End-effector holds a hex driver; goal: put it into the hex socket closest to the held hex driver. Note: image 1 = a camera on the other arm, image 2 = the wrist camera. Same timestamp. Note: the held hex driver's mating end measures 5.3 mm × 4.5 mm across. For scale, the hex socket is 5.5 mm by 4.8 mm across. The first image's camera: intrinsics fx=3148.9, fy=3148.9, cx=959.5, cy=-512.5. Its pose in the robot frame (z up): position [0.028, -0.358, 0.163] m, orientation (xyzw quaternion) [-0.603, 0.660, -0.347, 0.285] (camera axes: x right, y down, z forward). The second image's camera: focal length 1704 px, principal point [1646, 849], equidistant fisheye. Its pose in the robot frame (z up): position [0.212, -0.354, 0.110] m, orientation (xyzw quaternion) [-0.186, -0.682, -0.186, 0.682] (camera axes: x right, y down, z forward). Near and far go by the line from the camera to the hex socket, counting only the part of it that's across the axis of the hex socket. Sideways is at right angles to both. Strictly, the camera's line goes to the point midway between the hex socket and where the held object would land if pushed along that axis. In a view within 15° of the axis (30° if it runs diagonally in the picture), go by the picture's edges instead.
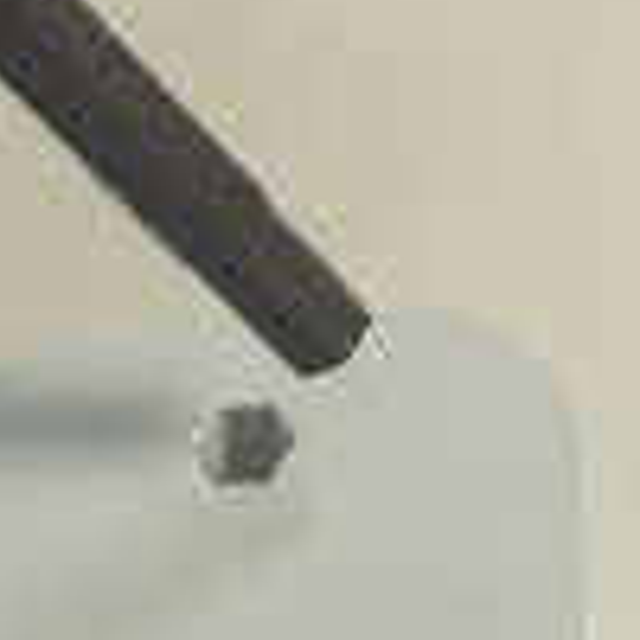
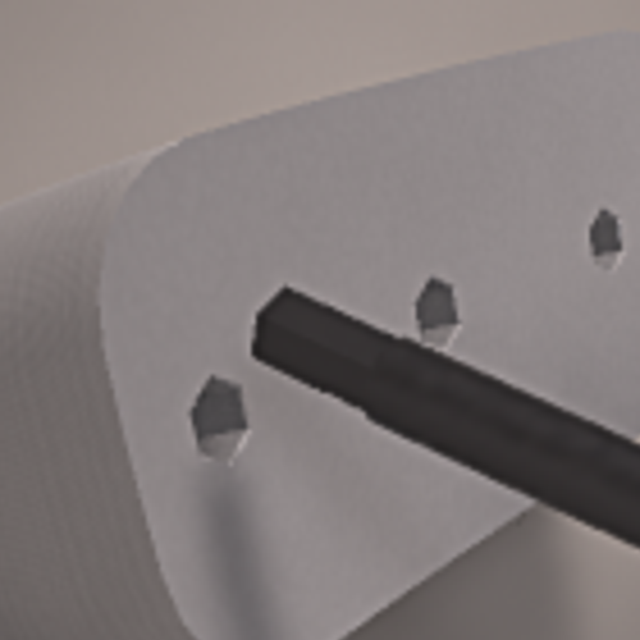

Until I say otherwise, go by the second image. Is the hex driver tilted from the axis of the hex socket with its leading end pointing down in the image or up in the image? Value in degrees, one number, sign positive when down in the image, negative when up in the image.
-27

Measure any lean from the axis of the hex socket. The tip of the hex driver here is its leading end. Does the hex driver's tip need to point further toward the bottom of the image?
Yes

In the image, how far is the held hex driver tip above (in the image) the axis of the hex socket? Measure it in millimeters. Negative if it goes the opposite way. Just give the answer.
+5.0

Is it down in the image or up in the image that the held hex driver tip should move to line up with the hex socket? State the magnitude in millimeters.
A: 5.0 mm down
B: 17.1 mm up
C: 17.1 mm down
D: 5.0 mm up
A

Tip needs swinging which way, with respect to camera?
Away from the camera.

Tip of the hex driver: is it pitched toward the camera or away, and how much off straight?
Toward, 4°

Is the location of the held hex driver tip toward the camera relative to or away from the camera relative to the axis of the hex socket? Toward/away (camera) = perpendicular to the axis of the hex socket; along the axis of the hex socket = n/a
Toward

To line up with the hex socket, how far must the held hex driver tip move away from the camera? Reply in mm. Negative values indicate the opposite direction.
+1.4
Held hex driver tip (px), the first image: [331, 338]
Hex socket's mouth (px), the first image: [241, 443]
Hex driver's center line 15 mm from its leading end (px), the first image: [167, 169]
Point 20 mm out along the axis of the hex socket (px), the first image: [202, 188]
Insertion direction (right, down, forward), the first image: [-0.04, 0.80, 0.60]
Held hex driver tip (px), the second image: [274, 325]
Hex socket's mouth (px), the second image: [221, 420]
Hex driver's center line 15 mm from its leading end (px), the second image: [453, 409]
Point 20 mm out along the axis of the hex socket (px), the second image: [444, 379]
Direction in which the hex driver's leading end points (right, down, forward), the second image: [-0.89, -0.40, -0.22]
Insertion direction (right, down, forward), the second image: [-1.00, 0.00, 0.00]
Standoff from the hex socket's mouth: 7.4 mm
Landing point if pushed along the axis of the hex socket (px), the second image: [197, 343]
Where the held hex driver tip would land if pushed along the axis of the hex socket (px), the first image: [342, 428]
